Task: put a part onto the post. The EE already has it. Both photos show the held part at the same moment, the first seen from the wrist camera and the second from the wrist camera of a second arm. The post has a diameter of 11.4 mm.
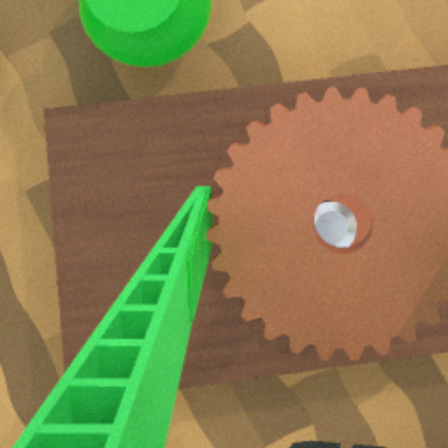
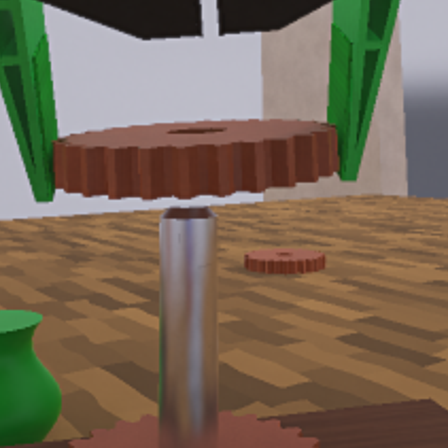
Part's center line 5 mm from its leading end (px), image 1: (343, 221)

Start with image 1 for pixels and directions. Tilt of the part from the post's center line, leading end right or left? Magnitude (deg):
Right, 3°

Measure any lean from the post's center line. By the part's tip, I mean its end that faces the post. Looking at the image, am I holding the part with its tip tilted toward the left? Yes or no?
No
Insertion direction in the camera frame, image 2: [0.01, 0.99, -0.14]
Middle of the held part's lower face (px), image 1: (342, 218)
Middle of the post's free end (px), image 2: (188, 205)
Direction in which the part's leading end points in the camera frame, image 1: [-0.03, 0.01, 1.00]
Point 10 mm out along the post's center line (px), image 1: (334, 229)
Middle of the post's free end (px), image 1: (331, 227)
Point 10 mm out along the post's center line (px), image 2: (188, 154)
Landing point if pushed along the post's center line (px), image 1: (341, 217)
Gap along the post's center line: 6.5 mm

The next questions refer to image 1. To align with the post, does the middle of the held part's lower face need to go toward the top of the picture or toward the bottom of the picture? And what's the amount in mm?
Down, 2.2 mm
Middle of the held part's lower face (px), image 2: (198, 172)
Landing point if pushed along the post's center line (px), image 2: (198, 204)

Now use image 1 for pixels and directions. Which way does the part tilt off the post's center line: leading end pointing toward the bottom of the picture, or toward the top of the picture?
Up
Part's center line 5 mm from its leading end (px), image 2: (197, 147)
